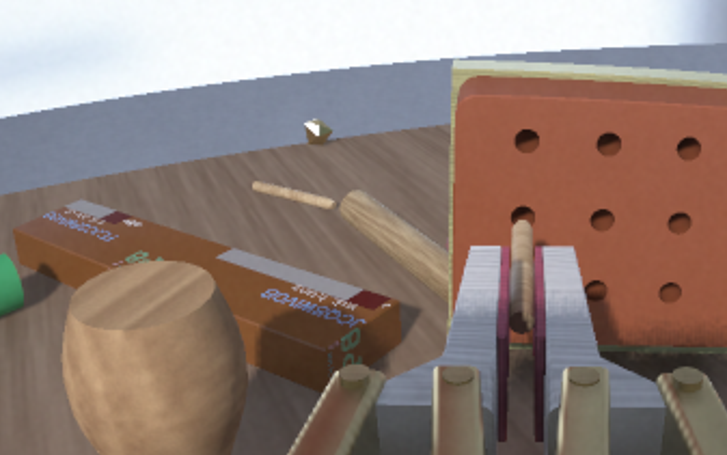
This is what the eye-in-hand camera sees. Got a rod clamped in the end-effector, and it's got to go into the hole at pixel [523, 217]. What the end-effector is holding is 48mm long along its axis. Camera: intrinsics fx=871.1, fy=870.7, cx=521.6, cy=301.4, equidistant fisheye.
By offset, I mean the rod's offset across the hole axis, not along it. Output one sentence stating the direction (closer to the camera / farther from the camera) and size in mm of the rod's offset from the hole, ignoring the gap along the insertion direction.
The rod is 8 mm closer to the camera.
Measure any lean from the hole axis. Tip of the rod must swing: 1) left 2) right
1
